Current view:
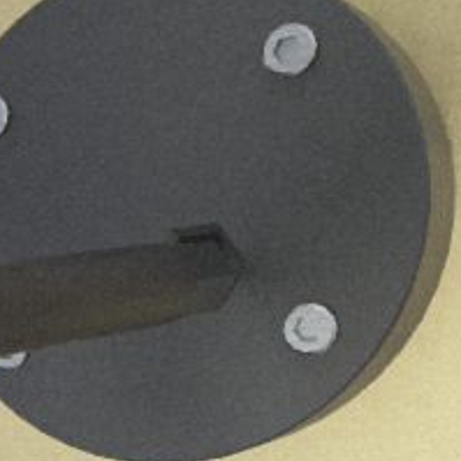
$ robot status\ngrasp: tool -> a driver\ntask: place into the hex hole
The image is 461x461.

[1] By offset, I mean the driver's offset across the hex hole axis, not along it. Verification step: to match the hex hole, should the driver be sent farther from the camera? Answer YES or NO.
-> YES
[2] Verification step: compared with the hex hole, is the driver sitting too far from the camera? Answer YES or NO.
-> NO
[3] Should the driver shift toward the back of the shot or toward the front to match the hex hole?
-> Toward the back
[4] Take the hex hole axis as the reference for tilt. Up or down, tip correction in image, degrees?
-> Down 4°
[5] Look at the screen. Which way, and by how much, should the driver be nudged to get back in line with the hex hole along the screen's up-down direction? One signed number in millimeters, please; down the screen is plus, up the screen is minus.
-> -1.2 mm
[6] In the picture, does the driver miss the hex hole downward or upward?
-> It misses downward in the picture.
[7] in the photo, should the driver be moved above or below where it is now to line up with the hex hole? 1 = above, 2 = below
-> 1
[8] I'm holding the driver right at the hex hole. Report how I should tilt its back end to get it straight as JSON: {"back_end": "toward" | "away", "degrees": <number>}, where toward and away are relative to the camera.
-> {"back_end": "toward", "degrees": 8}
